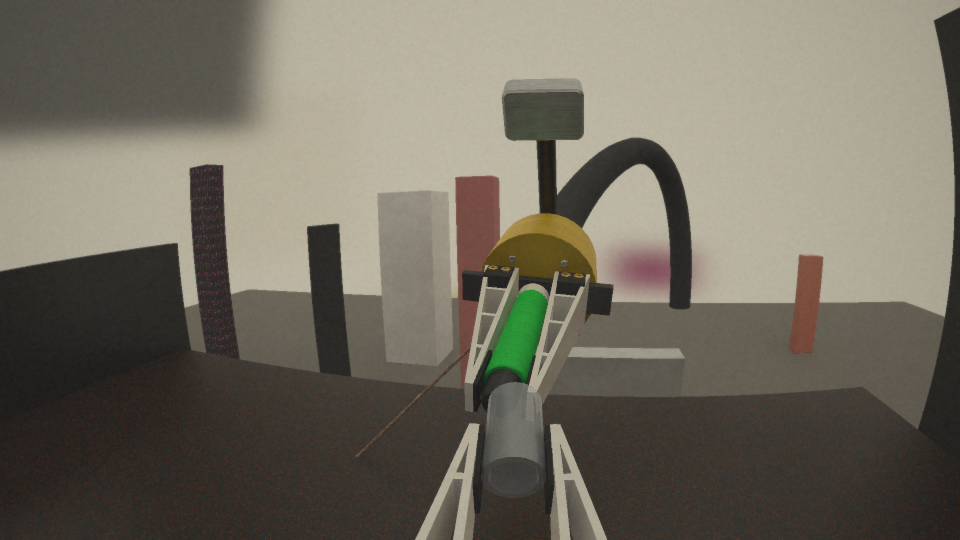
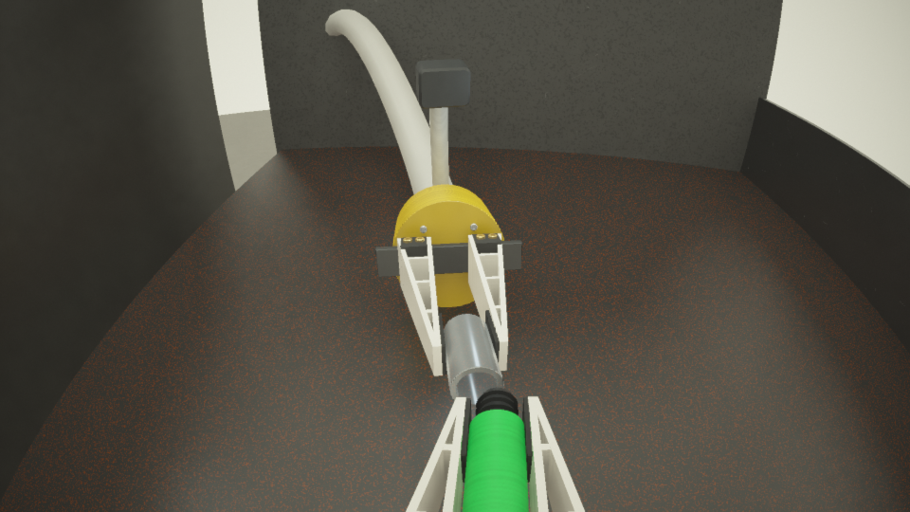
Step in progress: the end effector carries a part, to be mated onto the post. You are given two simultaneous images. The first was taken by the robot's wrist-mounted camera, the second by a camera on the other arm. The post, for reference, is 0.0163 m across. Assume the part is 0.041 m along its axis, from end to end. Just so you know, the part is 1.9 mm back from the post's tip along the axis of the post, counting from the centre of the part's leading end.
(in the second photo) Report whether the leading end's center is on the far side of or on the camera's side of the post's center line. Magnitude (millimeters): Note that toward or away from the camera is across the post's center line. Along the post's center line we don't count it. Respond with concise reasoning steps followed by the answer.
The second photo: leading end at [477, 388], post at [497, 399]
The first photo: leading end at [515, 402], post at [496, 405]
Let g be the gap along the axis, d the offset away from the second photo's camera, and s the offset to the right in the second photo
s ≈ -7.9 mm
In the second photo it looks 4.4 mm out along the axis: 0.67 g - 0.74 d - 0.03 s = 4.4
In the first photo it looks -3.2 mm out along the axis: 0.65 g + 0.73 d + 0.2 s = -3.2
Solving: g = 1.9 mm, d = -3.9 mm
Answer: 3.9 mm to the camera's side
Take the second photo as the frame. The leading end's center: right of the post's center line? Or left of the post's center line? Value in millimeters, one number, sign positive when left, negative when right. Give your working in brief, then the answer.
Leading end at [477, 388], post at [497, 399]
Gap along the axis ≈ 1.9 mm
Pushed straight on, it lands at [476, 391]
Its miss has a component of 20.3 px left
Scale that way ≈ 2.58 px/mm
Offset = 20.3 / 2.58 = 7.9 mm
Answer: +7.9
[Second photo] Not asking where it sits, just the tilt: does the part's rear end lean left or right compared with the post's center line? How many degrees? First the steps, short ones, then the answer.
Leading end at [477, 388]
30 mm back along its center line: [468, 346]
If it were straight, that would be at [479, 345]
The difference has a component of 11.5 px left
At about 2.22 px/mm, that's 11.5 / 2.22 = 5.2 mm
Its rear end leans asin(5.2 / 30) = 10° that way, so its leading end points right
Answer: 10° left
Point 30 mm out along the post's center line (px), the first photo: [478, 455]
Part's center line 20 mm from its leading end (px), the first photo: [514, 436]
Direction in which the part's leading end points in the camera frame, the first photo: [0.08, -0.37, 0.93]
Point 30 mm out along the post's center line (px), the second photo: [497, 355]
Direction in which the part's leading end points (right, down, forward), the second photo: [0.09, 0.37, -0.93]
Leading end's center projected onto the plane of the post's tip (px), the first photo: [515, 400]
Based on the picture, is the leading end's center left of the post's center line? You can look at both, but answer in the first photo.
No
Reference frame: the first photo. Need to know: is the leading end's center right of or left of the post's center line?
Right
